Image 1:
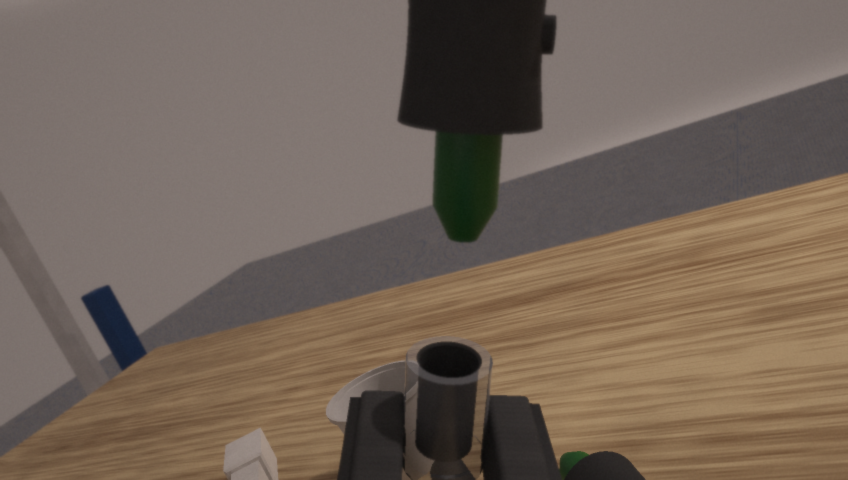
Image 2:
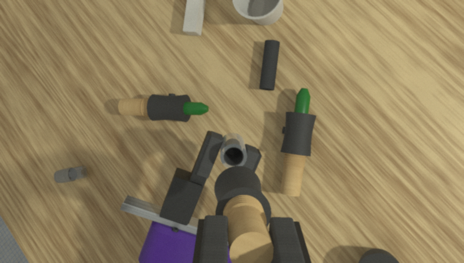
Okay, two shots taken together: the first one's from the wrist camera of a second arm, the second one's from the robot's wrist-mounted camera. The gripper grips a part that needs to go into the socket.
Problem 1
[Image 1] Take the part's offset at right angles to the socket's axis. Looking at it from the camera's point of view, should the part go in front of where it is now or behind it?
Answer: behind

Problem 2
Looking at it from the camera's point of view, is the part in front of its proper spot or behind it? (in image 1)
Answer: front

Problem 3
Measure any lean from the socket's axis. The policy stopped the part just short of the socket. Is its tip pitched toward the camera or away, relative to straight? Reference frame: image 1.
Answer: Its tip is pitched toward the camera.

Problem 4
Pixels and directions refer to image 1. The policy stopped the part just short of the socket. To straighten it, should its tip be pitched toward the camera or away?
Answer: Its tip should be pitched away from the camera.

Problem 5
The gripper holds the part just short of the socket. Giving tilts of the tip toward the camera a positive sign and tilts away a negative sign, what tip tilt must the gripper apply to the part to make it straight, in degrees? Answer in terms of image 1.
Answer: -5°

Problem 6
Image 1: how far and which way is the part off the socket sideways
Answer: 1.0 mm right
